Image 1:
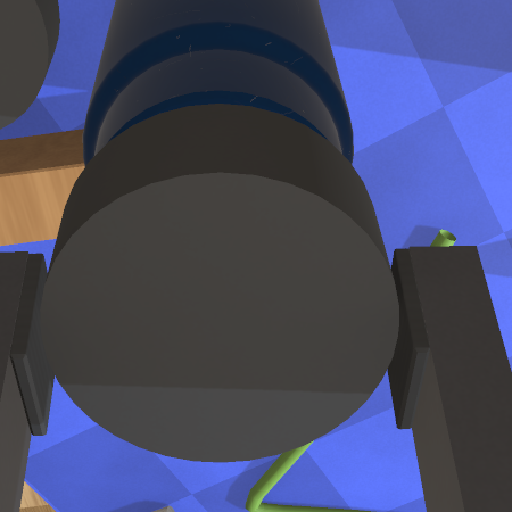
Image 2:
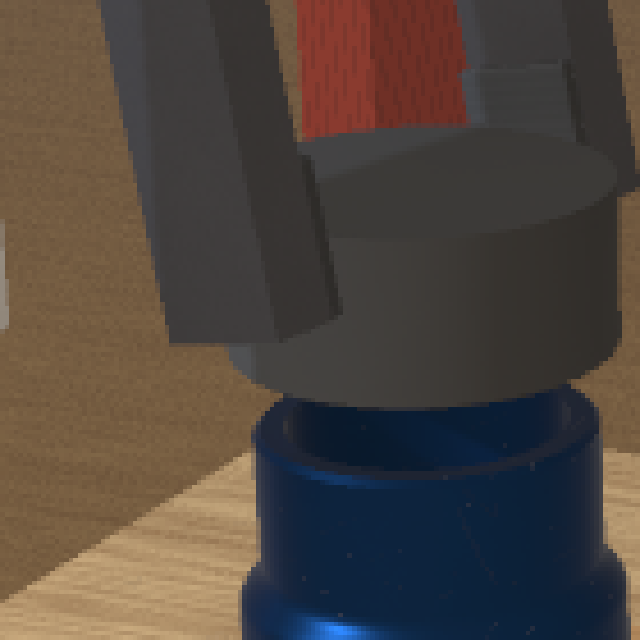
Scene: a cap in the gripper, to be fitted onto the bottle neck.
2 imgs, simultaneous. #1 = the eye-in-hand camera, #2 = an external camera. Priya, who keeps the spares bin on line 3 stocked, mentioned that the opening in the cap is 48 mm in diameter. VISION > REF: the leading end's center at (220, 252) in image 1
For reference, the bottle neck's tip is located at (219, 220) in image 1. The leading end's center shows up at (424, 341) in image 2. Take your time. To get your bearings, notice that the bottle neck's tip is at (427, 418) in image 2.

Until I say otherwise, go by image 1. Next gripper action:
It's lined up and straight, so slide it straight on.
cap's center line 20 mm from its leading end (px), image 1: (220, 324)
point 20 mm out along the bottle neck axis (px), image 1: (220, 284)
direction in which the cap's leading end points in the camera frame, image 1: [-0.03, -0.60, 0.80]
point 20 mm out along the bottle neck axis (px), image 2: (420, 276)
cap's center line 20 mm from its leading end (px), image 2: (419, 197)
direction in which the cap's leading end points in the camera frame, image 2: [0.02, 0.95, 0.30]
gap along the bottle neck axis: 10.9 mm
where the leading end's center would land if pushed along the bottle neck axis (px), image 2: (428, 418)
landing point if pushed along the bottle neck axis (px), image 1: (219, 219)
